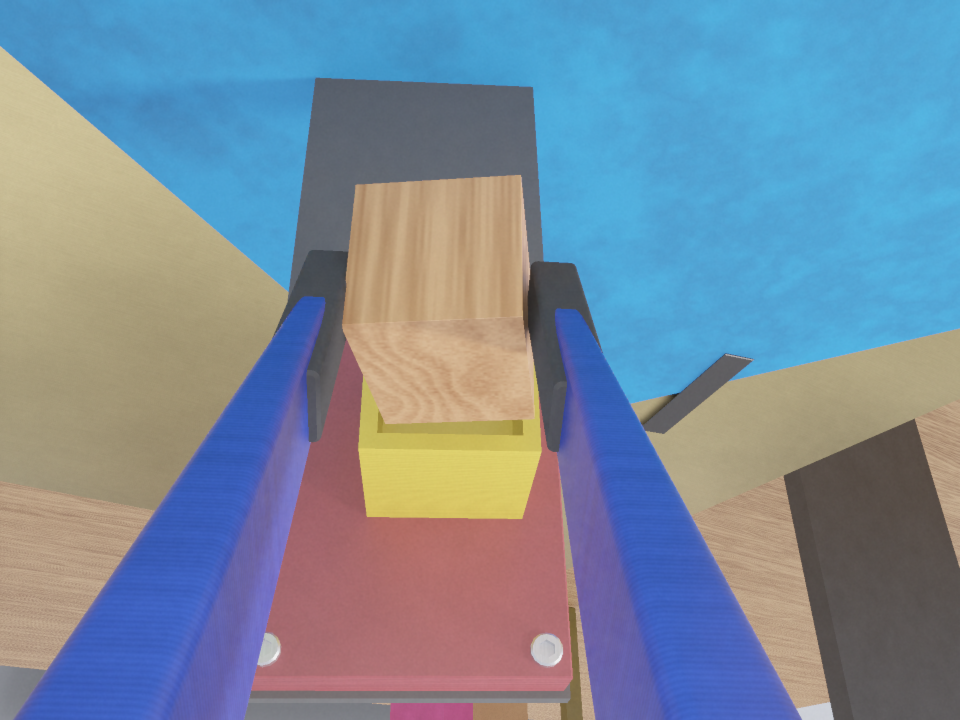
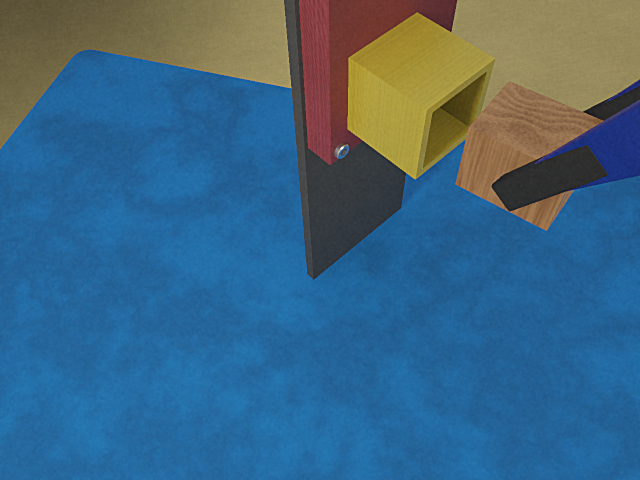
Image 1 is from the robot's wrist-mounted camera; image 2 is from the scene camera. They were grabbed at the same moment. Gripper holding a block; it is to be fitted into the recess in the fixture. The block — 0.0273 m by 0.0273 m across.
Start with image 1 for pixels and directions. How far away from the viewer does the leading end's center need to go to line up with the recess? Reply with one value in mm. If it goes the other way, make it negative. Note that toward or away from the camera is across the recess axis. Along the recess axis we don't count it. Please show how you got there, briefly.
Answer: Image 1: leading end at (461, 356), recess at (451, 371)
Image 2: leading end at (481, 133), recess at (453, 121)
Let g be the gap along the axis, d the offset away from image 1's camera, and s the offset to the right in image 1
s ≈ 1.8 mm
In image 1 it looks 2.8 mm out along the axis: 0.51 g + 0.86 d - 0.01 s = 2.8
In image 2 it looks 10.2 mm out along the axis: 0.93 g + 0.26 d - 0.26 s = 10.2
Solving: g = 12.7 mm, d = -4.2 mm
So: 4.2
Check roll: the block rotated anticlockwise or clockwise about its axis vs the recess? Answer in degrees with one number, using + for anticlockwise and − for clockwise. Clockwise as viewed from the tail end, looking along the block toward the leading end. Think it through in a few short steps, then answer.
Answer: Across its leading end, its midline runs from (390, 359) to (533, 353)
Matched to the recess, that would run from (390, 361) to (533, 352)
So it's rolled about 1° clockwise
So: -1
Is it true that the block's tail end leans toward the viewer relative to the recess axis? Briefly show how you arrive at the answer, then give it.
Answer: If it were straight, the block would be seen about 32° from end-on
It's seen about 31° from end-on
Its tail end leans 32 - 31 = 1° toward the viewer, so its leading end points away from the viewer
So: yes
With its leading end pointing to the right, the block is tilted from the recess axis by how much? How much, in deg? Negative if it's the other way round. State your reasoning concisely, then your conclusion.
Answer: Leading end at (461, 356)
30 mm back along its center line: (438, 263)
If it were straight, that would be at (469, 259)
The difference has a component of 30.9 px to the left
At about 6.24 px/mm, that's 30.9 / 6.24 = 5.0 mm
Its tail end leans asin(5.0 / 30) = 10° that way, so its leading end points to the right
So: 10
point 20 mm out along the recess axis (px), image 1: (454, 316)
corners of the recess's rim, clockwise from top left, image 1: (383, 311), (518, 315), (523, 435), (377, 432)
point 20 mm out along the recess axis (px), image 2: (498, 151)
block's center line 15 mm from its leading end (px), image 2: (521, 152)
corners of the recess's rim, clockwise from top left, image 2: (432, 112), (487, 71), (472, 129), (422, 168)
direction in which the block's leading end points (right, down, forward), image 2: [-0.79, -0.48, 0.37]
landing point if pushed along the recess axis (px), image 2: (452, 114)
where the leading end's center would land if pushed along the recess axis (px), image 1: (458, 389)
